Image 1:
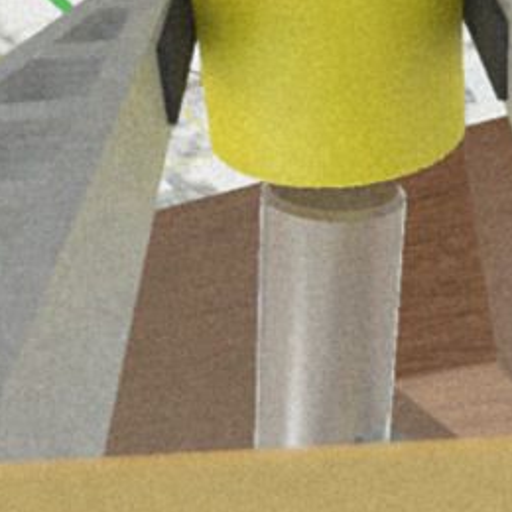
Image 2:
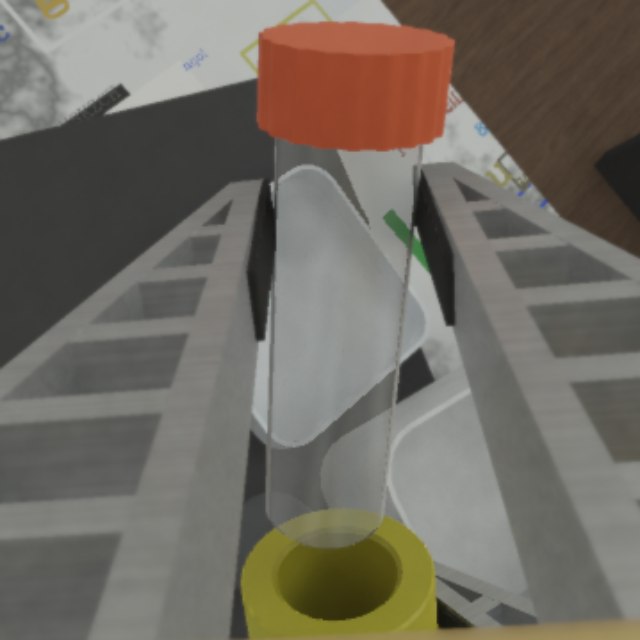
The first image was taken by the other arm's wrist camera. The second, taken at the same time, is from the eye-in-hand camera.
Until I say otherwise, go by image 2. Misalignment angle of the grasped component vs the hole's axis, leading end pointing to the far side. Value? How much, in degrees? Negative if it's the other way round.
1
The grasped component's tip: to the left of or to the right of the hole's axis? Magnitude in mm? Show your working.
Leading end at (324, 511), hole at (336, 570)
Gap along the axis ≈ 8.7 mm
Pushed straight in, it lands at (329, 555)
Its miss has a component of 5.9 px left
Scale that way ≈ 6.56 px/mm
Offset = 5.9 / 6.56 = 0.9 mm
Final answer: Left, 0.9 mm
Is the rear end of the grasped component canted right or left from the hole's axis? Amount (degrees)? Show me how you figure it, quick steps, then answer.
Leading end at (324, 511)
50 mm back along its center line: (345, 193)
If it were straight, that would be at (288, 193)
The difference has a component of 56.1 px right
At about 8.09 px/mm, that's 56.1 / 8.09 = 6.9 mm
Its rear end leans asin(6.9 / 50) = 8° that way, so its leading end points left
Final answer: Right, 8°
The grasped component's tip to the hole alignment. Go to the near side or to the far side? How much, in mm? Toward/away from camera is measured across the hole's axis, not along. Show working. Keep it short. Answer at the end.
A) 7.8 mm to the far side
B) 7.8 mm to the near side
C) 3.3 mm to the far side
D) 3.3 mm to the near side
Image 2: leading end at (324, 511), hole at (336, 570)
Image 1: leading end at (333, 184), hole at (336, 130)
Let g be the gap along the axis, d the offset away from image 2's camera, and s the offset to the right in image 2
s ≈ -0.9 mm
In image 2 it looks 8.6 mm out along the axis: 0.73 g + 0.69 d = 8.6
In image 1 it looks 6.6 mm out along the axis: 0.91 g - 0.35 d + 0.2 s = 6.6
Solving: g = 8.7 mm, d = 3.3 mm
Final answer: D
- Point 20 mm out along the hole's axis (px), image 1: (347, 278)
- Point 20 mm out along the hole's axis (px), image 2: (325, 462)
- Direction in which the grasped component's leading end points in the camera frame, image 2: [-0.03, 0.89, 0.45]
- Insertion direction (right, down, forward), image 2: [0.11, 0.89, 0.44]
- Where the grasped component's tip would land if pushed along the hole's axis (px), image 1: (328, 119)
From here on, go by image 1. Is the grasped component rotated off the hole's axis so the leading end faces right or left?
Right
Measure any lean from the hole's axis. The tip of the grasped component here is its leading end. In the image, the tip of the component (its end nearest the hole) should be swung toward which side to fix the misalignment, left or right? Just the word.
left
